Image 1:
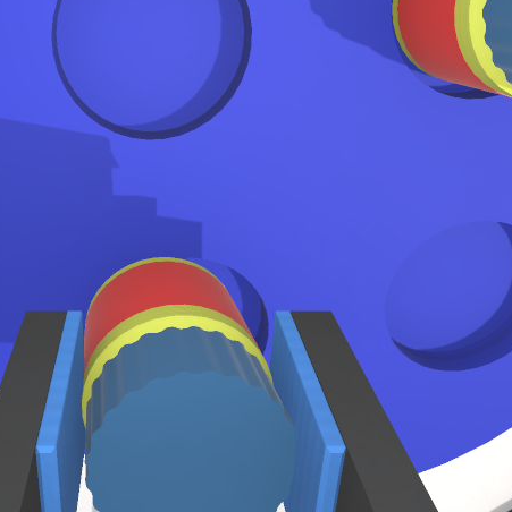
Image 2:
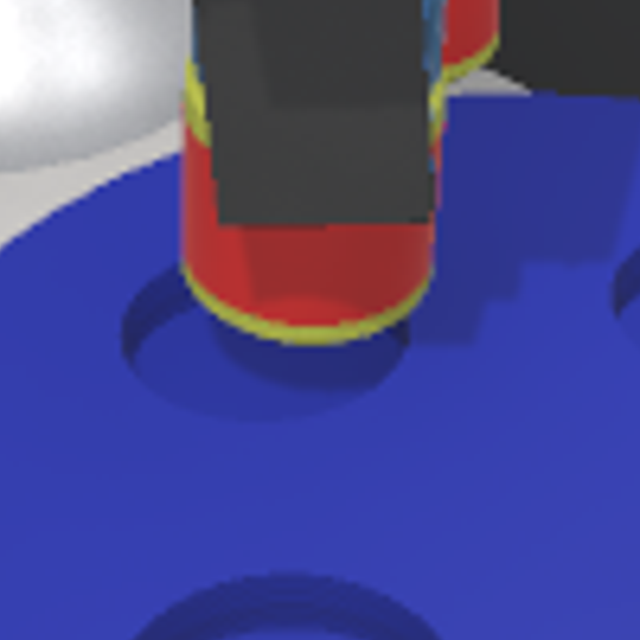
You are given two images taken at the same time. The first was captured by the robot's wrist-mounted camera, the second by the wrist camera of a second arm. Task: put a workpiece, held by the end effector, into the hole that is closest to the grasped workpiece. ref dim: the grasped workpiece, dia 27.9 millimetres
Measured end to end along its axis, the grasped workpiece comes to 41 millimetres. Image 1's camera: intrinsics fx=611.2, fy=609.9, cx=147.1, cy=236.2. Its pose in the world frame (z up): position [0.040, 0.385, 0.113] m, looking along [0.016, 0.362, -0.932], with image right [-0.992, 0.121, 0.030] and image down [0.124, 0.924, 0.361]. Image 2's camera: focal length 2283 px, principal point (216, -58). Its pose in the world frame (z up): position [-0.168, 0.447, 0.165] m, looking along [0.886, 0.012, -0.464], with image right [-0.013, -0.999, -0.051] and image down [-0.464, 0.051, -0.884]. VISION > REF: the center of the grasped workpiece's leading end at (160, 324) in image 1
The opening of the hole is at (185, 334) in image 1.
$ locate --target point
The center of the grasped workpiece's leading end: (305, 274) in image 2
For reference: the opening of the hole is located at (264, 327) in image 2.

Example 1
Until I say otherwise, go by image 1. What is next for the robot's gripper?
Swing the workpiece's tail end 3° left and 4° away from the camera, pivoting on its leading end. Move the workpiece 4 mm right and 5 mm away from the camera. Then guide it straight in.
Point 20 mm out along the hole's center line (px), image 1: (196, 396)
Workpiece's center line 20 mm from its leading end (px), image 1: (173, 379)
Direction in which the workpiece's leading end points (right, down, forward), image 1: [-0.08, -0.29, 0.95]
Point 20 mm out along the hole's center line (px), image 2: (257, 177)
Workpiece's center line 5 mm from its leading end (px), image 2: (307, 239)
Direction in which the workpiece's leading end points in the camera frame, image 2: [-0.02, 0.86, 0.51]
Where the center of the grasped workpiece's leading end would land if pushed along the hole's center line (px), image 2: (306, 300)
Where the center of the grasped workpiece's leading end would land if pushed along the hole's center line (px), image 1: (159, 315)
